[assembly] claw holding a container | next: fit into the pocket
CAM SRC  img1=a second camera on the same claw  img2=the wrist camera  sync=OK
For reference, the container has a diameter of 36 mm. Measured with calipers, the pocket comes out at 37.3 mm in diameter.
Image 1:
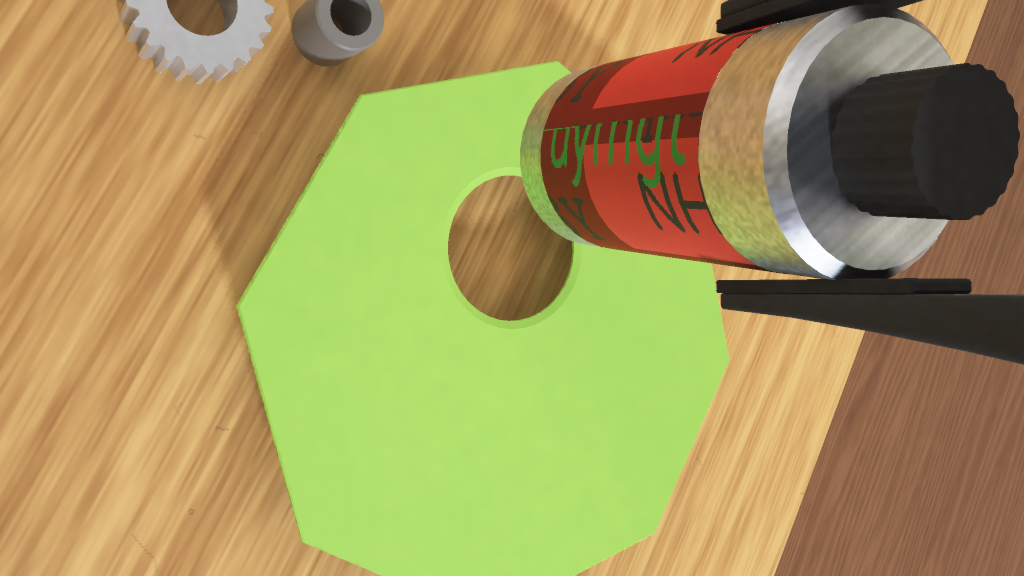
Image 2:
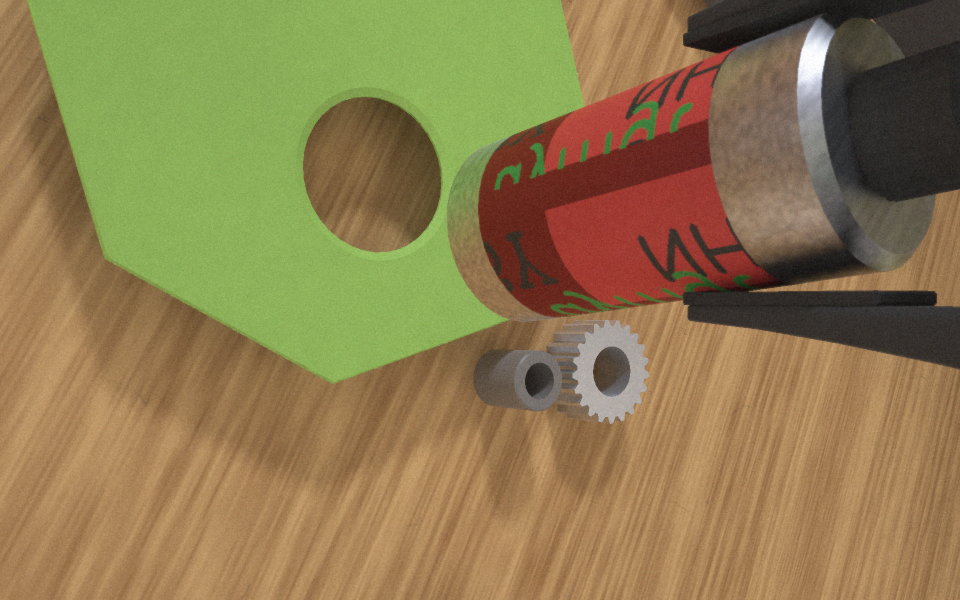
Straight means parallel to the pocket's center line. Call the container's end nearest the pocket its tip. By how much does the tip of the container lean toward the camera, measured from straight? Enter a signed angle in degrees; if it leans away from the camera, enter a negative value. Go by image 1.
-6.1°
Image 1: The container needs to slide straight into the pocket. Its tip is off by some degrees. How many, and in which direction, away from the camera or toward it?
6.1 degrees, away from the camera.
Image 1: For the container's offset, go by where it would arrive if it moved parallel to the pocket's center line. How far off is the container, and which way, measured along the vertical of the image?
18.8 mm toward the top
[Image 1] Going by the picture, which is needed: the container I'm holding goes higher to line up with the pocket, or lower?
lower
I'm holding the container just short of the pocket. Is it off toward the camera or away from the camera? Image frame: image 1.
It's off toward the camera.
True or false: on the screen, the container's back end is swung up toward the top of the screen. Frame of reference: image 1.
False
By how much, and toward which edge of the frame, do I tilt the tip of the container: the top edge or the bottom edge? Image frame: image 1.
4.1° toward the bottom edge
